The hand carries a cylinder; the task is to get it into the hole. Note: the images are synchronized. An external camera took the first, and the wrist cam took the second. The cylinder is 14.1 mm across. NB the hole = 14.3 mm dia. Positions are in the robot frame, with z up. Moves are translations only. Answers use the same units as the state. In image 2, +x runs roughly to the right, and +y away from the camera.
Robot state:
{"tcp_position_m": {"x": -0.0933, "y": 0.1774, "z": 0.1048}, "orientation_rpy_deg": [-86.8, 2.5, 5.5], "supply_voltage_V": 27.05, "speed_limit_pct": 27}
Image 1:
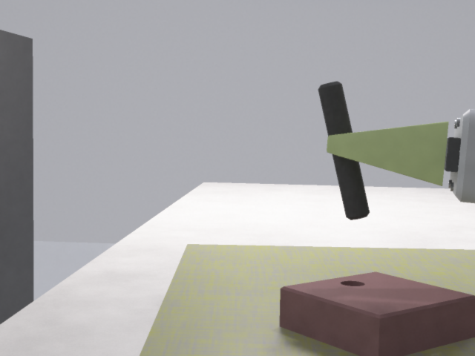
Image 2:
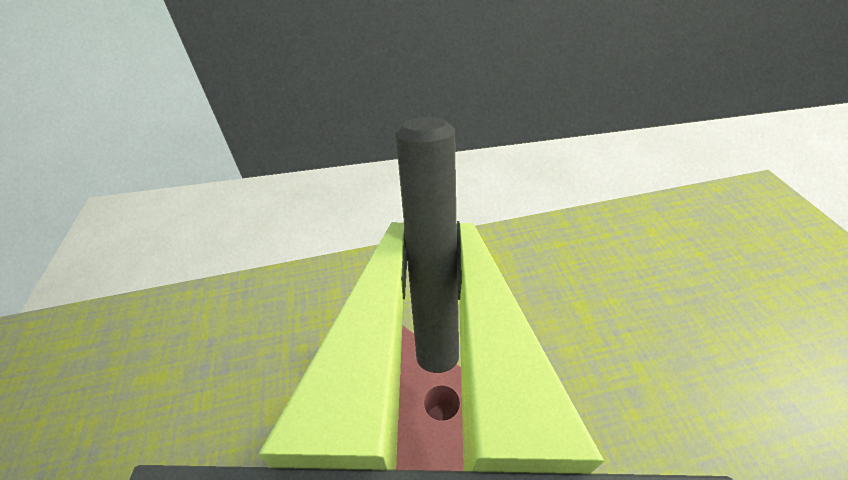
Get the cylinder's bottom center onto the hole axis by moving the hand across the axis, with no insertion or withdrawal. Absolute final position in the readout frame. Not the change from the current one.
{"x": -0.0930, "y": 0.1797, "z": 0.1048}

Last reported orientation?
[-86.8, 2.5, 5.5]

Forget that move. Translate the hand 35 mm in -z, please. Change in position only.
{"x": 0.0000, "y": 0.0000, "z": -0.0350}
